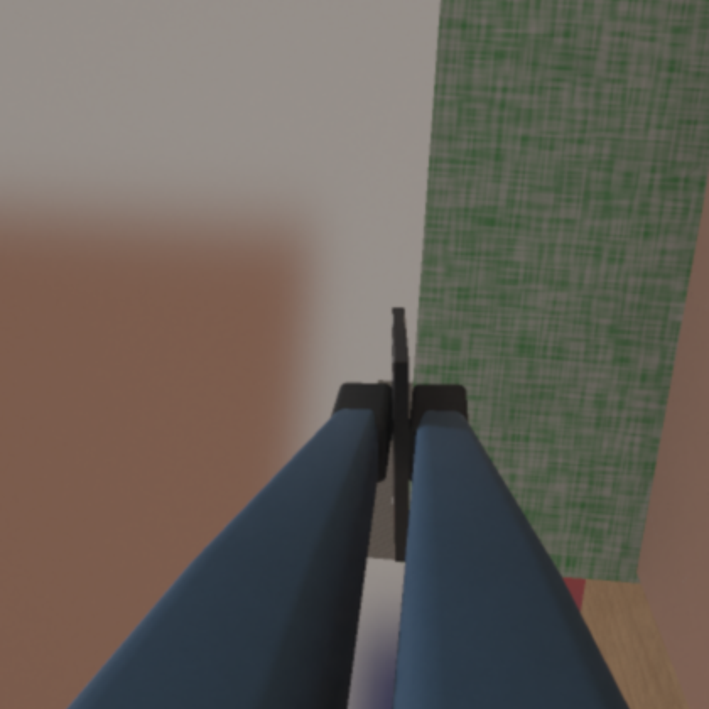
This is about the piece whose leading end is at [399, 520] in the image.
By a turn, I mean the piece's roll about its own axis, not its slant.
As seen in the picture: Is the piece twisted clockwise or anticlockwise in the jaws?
anticlockwise
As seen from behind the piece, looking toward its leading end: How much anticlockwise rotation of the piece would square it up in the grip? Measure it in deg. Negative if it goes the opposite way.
-4.1
